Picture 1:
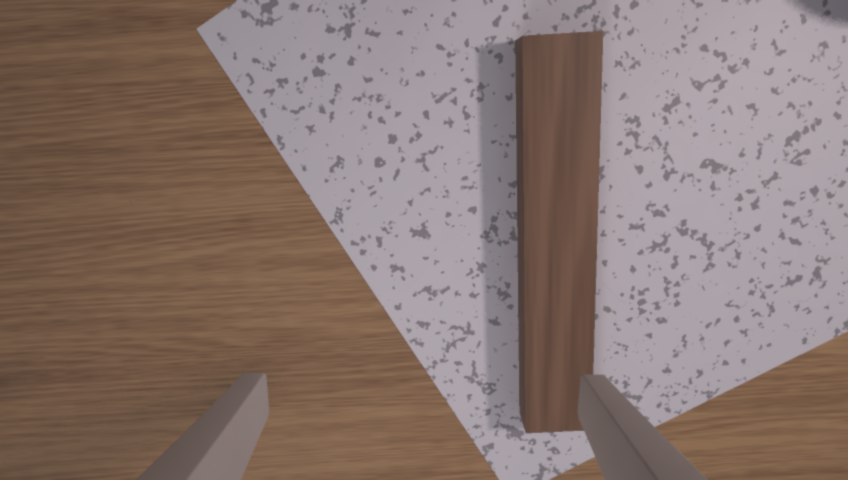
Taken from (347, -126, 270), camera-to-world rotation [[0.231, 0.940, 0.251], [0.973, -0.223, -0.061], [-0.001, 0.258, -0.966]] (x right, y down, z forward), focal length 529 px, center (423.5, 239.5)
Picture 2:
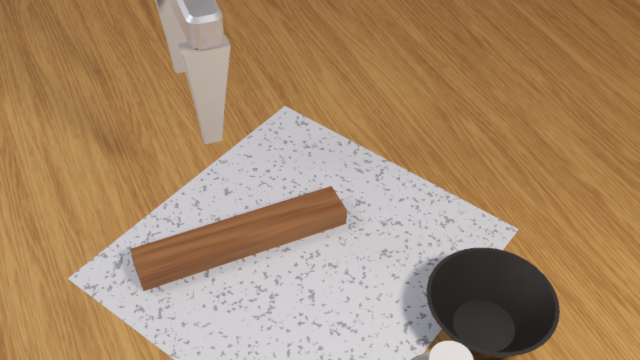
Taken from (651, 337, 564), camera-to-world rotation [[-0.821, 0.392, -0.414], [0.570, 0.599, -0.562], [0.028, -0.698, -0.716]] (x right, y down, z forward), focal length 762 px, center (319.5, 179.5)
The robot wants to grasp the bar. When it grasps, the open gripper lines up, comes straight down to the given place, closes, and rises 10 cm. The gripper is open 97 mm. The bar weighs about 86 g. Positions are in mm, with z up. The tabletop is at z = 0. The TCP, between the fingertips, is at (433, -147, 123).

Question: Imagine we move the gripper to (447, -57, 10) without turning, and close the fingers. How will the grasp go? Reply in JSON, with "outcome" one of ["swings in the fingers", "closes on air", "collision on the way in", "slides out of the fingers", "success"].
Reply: {"outcome": "success"}

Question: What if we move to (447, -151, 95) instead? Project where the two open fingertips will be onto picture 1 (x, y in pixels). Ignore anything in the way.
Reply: (290, 385) and (552, 386)

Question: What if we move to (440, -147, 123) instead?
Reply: (274, 411) and (582, 412)

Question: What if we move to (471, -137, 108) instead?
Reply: (338, 455) and (610, 456)

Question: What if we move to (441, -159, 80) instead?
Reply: (277, 358) and (523, 359)

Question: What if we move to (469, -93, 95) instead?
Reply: (457, 406) and (717, 407)

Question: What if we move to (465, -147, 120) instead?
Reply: (299, 469) and (591, 471)

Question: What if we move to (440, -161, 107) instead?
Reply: (248, 393) and (528, 394)
